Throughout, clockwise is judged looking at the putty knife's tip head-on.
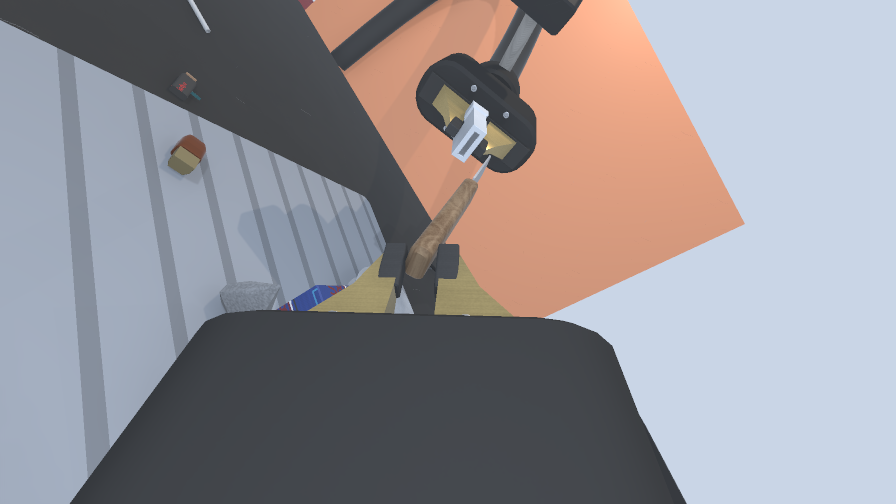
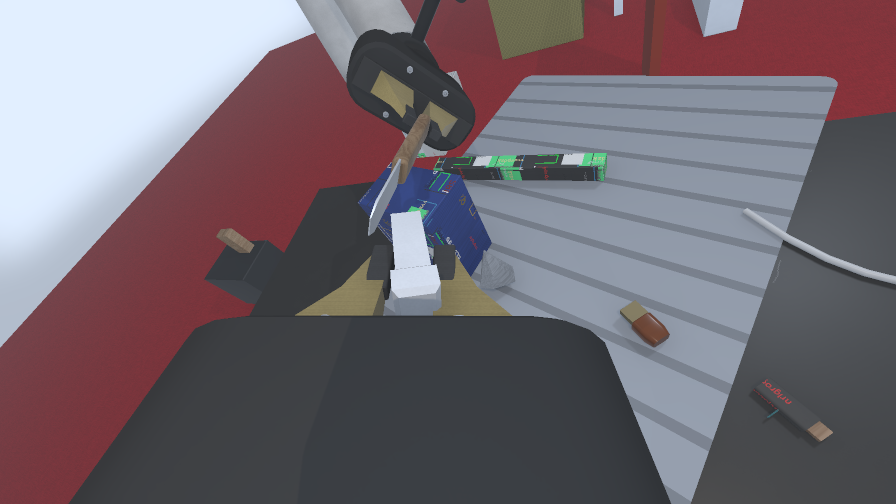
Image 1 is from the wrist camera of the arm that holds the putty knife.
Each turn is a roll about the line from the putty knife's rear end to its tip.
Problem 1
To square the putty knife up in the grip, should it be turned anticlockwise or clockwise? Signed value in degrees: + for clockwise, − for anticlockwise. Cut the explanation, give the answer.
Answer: 22.1
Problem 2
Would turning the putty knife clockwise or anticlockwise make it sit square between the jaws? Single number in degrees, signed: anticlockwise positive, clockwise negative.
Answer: -22.1
